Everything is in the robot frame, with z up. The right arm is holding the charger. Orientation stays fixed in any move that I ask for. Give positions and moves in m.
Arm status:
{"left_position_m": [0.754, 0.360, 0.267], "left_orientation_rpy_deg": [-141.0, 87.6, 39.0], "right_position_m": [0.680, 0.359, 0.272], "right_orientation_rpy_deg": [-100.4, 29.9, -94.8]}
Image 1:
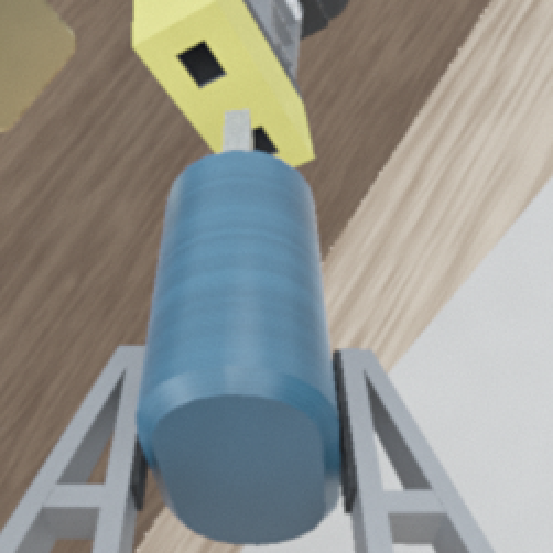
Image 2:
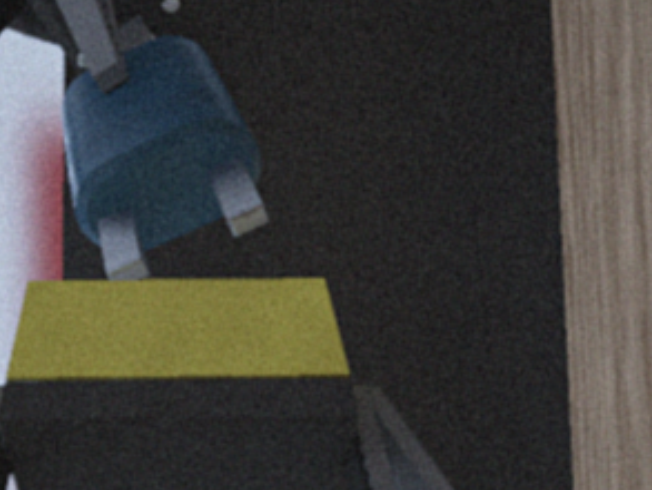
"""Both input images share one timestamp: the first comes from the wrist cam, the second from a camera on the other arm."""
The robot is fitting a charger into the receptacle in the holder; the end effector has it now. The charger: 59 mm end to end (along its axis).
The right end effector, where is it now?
[0.680, 0.359, 0.272]

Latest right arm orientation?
[-100.4, 29.9, -94.8]

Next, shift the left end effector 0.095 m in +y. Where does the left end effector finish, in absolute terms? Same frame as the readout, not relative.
[0.754, 0.455, 0.267]
